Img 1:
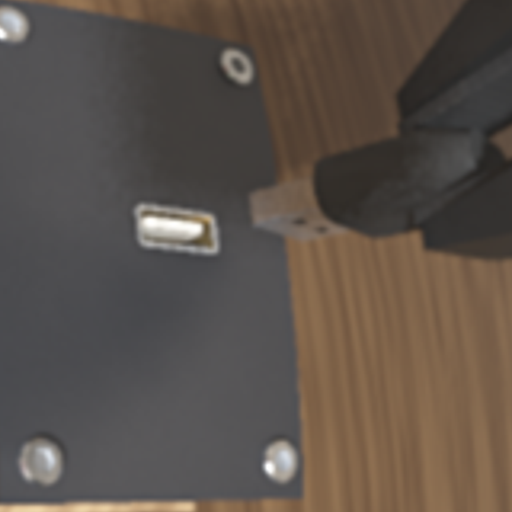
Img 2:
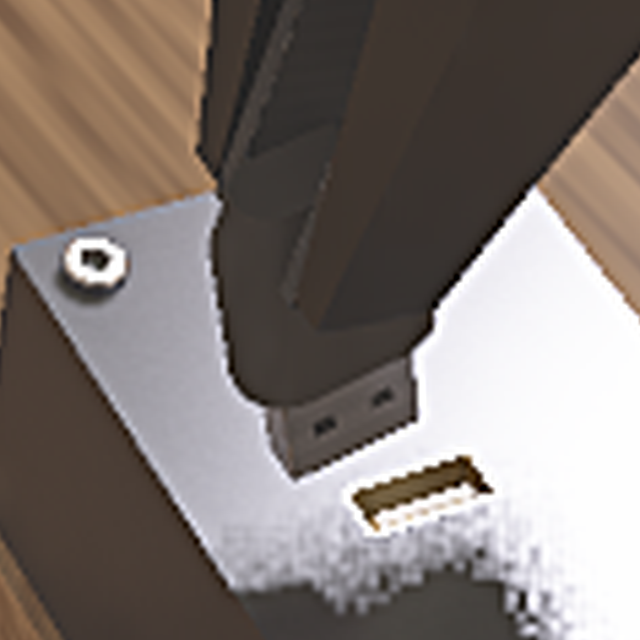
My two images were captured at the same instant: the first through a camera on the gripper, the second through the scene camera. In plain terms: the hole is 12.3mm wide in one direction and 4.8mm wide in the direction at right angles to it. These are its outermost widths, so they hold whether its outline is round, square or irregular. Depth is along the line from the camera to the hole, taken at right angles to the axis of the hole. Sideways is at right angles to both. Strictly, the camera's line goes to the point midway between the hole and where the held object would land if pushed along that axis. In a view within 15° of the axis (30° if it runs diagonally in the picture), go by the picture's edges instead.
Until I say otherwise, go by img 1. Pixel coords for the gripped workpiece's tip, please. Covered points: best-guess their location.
[276, 218]

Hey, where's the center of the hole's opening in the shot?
[177, 229]

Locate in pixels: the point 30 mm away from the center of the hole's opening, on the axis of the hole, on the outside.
[308, 159]

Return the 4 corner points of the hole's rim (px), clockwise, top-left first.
[139, 208], [211, 218], [214, 249], [142, 241]

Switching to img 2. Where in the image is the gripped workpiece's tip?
[345, 434]

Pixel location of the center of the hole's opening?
[421, 492]

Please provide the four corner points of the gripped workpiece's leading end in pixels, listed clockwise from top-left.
[267, 446], [395, 384], [421, 421], [293, 484]

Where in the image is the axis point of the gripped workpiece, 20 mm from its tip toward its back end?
[325, 282]

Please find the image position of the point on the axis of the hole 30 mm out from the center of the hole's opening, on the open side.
[490, 249]

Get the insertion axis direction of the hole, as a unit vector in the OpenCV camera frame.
[-0.20, 0.69, 0.70]

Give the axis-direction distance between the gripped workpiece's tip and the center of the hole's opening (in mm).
11.1

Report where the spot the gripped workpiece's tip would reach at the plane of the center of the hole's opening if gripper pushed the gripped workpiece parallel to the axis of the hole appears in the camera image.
[322, 520]

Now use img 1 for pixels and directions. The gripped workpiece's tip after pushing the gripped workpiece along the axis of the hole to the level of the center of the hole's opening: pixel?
[231, 239]

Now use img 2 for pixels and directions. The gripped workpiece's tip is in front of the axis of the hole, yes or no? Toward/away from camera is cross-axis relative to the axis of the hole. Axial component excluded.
yes

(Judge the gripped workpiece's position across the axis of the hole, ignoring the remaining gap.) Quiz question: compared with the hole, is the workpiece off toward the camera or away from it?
Toward it

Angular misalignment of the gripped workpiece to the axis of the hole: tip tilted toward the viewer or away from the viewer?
away

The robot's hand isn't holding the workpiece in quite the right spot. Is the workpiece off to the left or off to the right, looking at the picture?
It's off to the left.

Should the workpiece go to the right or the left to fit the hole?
It should go to the right.

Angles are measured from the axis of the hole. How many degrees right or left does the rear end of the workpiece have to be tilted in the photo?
12° right.

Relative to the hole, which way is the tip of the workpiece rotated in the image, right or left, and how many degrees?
Right, 12 degrees

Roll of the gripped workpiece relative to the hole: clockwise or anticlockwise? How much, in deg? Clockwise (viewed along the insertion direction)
1° clockwise
